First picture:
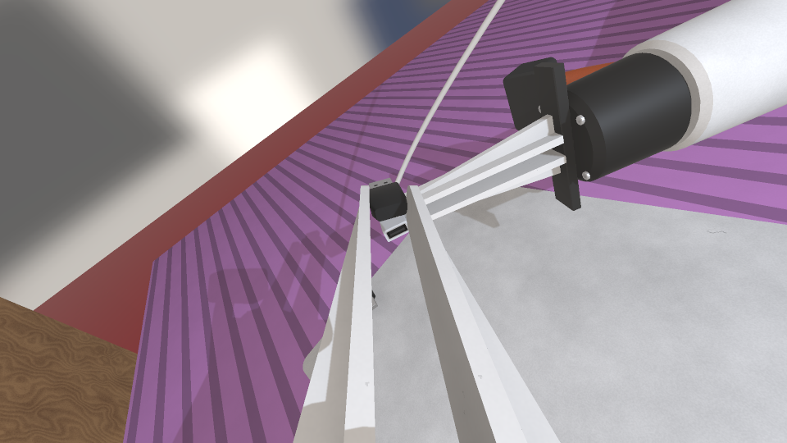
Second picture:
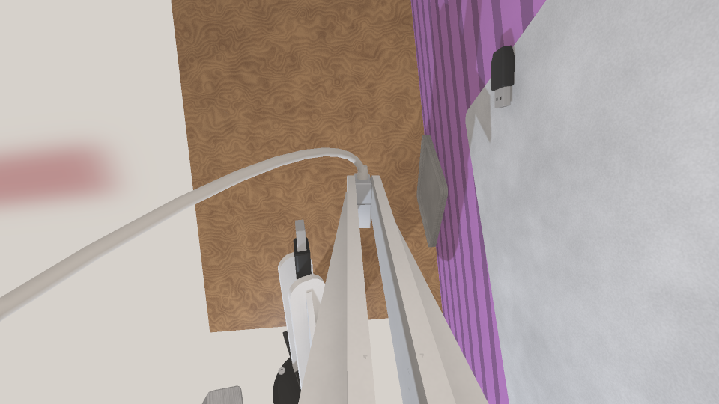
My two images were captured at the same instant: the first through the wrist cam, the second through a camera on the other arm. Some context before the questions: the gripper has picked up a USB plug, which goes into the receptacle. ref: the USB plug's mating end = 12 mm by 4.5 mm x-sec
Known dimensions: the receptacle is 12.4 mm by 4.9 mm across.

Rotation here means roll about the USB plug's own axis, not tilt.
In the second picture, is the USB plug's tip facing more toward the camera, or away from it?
Toward
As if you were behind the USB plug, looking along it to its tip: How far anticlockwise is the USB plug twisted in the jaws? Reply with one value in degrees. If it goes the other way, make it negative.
14.1
